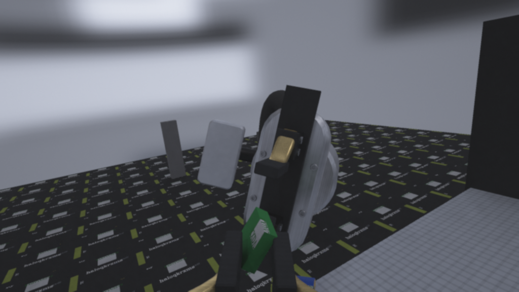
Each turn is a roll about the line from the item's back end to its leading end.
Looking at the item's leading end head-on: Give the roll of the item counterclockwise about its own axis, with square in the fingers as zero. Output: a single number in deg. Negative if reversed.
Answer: +28.7
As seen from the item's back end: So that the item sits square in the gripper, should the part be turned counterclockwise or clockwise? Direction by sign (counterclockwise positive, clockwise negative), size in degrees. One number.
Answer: +28.7
